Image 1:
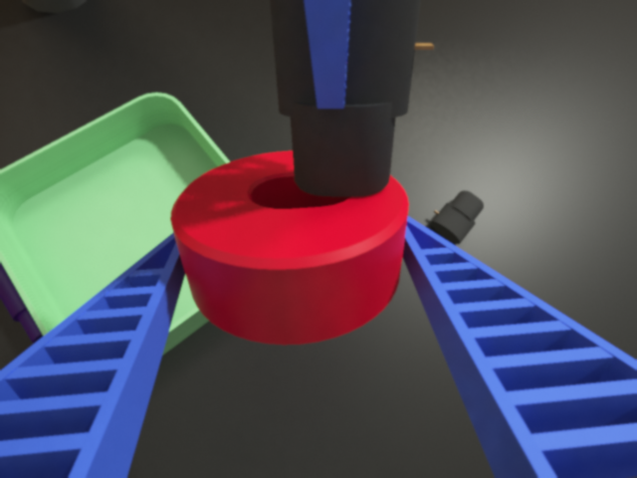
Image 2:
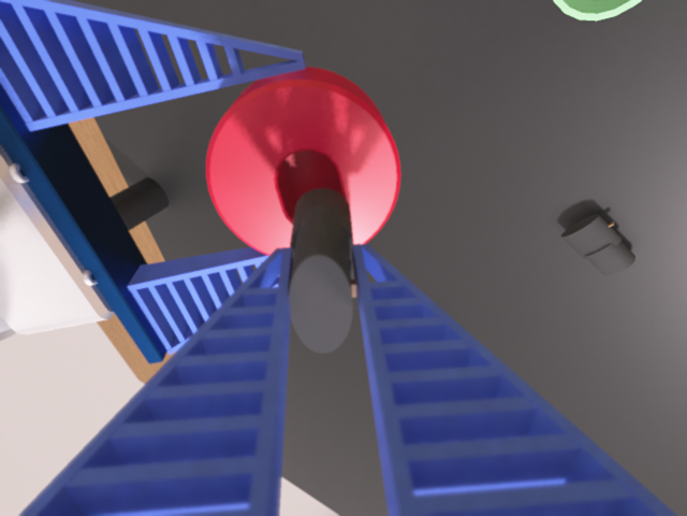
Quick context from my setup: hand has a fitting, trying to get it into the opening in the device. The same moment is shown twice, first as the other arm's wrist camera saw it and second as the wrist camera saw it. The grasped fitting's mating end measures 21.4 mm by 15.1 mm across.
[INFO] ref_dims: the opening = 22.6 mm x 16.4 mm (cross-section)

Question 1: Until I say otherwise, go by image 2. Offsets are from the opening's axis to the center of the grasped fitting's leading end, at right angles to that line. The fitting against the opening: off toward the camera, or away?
away
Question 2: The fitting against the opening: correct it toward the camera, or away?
toward the camera
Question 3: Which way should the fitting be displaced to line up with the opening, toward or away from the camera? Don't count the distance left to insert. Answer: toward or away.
toward
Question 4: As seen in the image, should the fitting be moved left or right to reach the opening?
Left
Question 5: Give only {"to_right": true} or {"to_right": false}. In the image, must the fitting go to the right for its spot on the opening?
{"to_right": false}
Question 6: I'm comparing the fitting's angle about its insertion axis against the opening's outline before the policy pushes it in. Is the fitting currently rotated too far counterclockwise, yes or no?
No.
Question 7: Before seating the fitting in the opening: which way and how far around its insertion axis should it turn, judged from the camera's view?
counterclockwise 10°
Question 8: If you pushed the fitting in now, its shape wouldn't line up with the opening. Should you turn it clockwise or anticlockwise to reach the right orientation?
Turn it anticlockwise.
